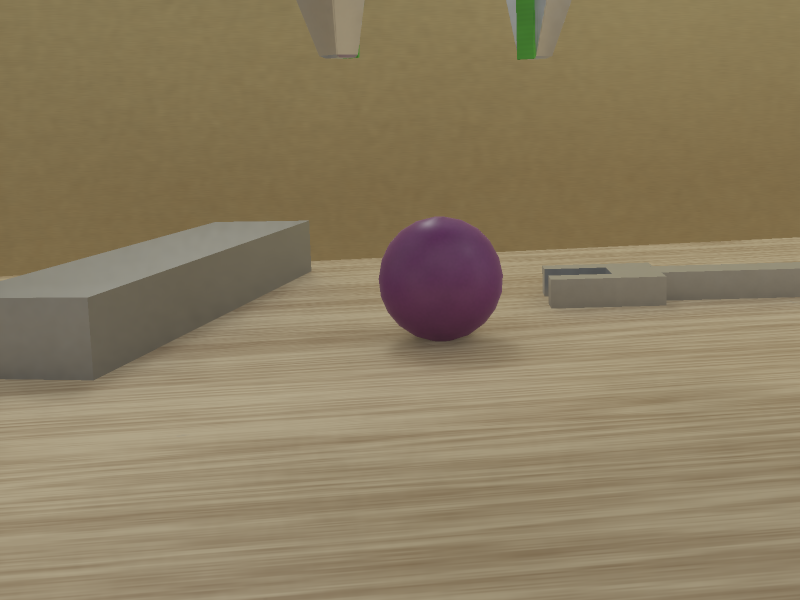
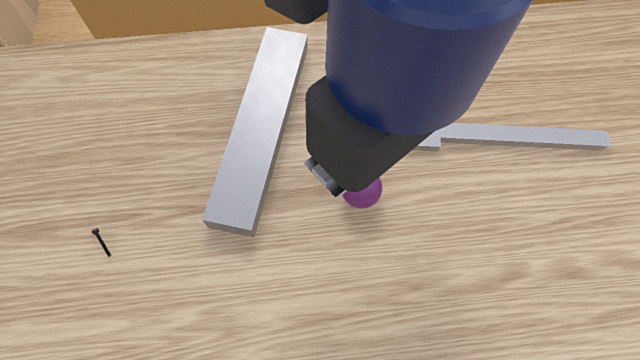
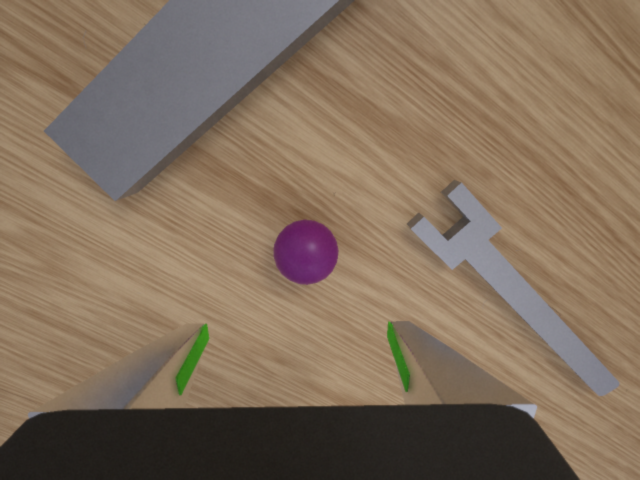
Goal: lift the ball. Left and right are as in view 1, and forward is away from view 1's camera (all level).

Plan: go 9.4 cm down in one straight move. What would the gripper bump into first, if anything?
The table
